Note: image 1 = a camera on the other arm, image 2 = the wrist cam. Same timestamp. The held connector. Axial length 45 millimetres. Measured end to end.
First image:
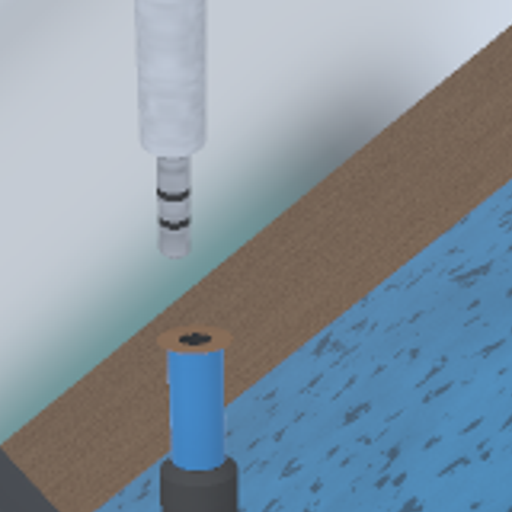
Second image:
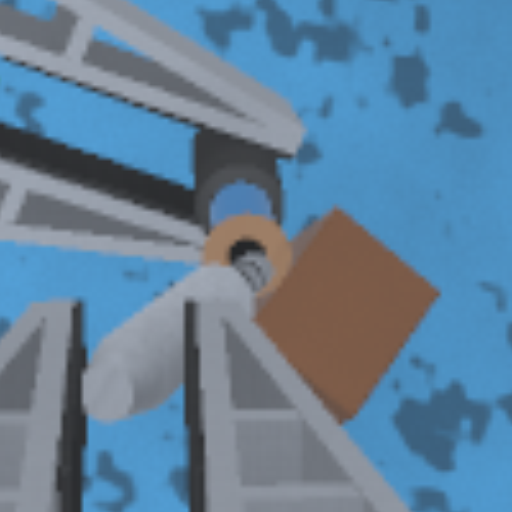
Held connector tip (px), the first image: (175, 252)
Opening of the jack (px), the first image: (195, 339)
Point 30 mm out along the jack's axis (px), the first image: (188, 65)
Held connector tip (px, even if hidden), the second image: (256, 269)
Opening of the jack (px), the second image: (246, 256)
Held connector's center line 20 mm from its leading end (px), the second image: (197, 317)
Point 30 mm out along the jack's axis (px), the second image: (261, 363)
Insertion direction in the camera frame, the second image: [0.00, -0.32, 0.95]
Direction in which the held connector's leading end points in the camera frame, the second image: [0.30, -0.21, 0.93]
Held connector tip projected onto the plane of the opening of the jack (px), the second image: (251, 237)
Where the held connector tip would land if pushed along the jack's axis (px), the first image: (178, 340)
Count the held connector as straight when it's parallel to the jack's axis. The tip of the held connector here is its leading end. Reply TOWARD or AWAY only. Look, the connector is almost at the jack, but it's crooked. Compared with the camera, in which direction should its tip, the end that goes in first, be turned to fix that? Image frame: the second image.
TOWARD
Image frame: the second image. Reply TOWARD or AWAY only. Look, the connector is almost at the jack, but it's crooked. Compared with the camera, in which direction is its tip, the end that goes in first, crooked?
AWAY
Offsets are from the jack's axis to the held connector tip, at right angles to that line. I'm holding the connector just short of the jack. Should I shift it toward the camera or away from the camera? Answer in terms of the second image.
I should shift it away from the camera.
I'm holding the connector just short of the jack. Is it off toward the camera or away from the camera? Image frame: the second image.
It's off toward the camera.
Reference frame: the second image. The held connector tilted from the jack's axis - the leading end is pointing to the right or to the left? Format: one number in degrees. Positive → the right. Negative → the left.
16
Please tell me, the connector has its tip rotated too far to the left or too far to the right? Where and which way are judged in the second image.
Too far to the right.
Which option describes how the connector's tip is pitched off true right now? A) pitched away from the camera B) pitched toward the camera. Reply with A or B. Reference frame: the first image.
A
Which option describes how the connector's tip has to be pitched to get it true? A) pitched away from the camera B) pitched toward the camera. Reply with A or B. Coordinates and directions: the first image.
B
